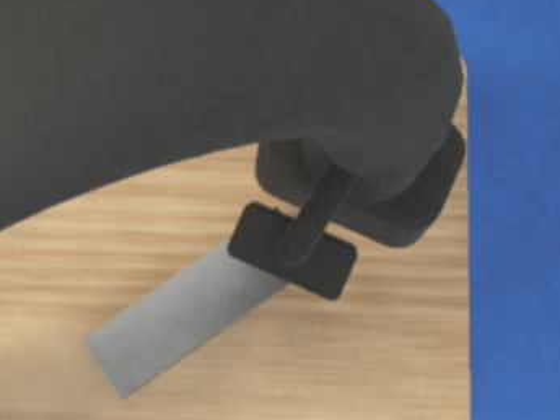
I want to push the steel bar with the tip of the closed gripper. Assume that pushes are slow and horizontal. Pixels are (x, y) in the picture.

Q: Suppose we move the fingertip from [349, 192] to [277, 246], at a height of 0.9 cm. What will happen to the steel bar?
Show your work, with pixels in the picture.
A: In the picture, it goes mostly left.
The center of mass is at [200, 302].
The push's line passes through the center of mass.
Pushing left, through the center of mass, slides it with almost no turn.
Answer: It slides along with almost no turn.
